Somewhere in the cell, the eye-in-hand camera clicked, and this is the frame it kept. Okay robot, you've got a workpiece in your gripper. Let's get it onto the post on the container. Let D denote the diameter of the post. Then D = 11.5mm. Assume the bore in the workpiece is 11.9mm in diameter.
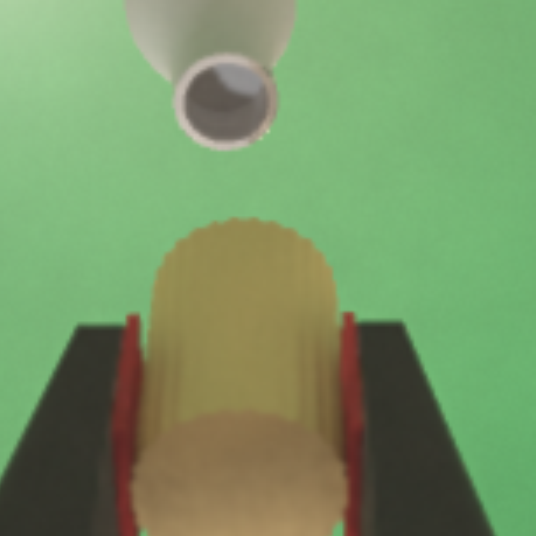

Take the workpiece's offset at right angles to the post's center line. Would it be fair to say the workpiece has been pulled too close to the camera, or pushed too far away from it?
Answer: pushed
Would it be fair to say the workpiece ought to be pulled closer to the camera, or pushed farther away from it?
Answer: pulled
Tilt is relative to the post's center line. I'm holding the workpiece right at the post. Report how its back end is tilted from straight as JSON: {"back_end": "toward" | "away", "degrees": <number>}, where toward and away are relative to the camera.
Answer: {"back_end": "away", "degrees": 5}
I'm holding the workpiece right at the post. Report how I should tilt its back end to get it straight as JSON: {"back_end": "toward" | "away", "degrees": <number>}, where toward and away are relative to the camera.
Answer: {"back_end": "toward", "degrees": 5}
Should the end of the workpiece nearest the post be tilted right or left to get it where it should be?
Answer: left
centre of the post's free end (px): (226, 103)
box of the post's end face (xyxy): [174, 54, 278, 150]
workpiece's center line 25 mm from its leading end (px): (240, 471)
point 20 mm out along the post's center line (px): (238, 181)
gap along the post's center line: 27.4 mm
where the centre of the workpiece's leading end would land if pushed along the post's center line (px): (228, 173)
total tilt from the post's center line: 7 degrees
